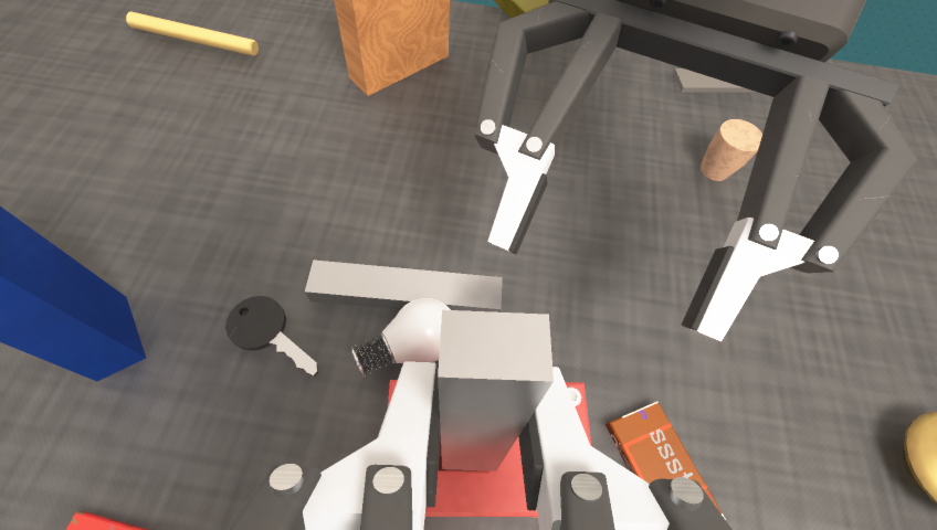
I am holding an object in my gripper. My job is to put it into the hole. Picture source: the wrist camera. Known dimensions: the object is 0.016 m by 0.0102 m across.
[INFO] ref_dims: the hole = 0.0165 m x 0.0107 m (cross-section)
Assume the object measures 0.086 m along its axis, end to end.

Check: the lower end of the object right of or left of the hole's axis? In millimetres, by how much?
2.0 mm right

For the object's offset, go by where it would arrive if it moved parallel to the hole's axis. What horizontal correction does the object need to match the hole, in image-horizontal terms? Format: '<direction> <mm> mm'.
left 2.0 mm

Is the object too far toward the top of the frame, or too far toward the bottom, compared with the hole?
Too far toward the bottom

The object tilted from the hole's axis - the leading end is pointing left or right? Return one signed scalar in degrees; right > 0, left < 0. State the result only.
1

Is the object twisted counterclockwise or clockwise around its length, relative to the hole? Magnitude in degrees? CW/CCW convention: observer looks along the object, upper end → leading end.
2° clockwise

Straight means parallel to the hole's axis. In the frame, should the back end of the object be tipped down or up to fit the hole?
down

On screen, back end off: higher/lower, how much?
Higher, 3°
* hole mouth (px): [461, 452]
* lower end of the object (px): [469, 451]
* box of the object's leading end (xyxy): [442, 433, 496, 471]
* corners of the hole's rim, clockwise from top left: [436, 434], [487, 435], [487, 470], [435, 470]
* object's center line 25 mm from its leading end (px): [474, 434]
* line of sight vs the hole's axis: 7°

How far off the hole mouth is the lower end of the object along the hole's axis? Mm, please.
Unclear from nearly end-on: roughly 3 to 20 mm. A look from the side would settle it.
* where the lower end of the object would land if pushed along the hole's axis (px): [467, 456]
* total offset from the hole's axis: 2.2 mm
